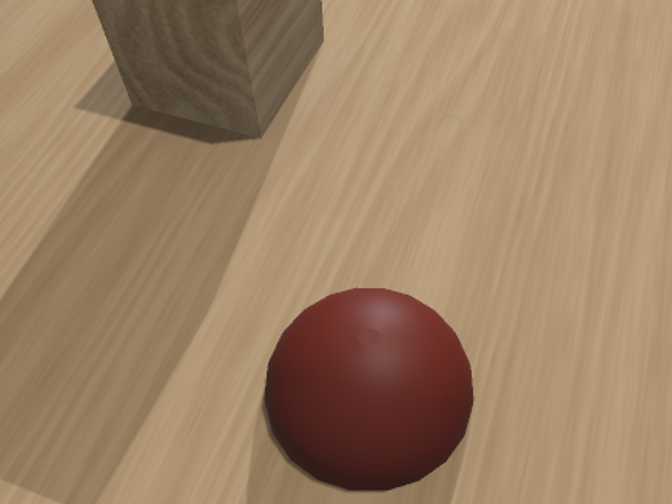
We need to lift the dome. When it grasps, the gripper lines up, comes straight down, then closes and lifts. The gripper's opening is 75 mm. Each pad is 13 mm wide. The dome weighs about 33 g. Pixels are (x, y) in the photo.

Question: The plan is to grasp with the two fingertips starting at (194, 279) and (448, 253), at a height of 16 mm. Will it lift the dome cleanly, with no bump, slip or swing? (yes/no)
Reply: no
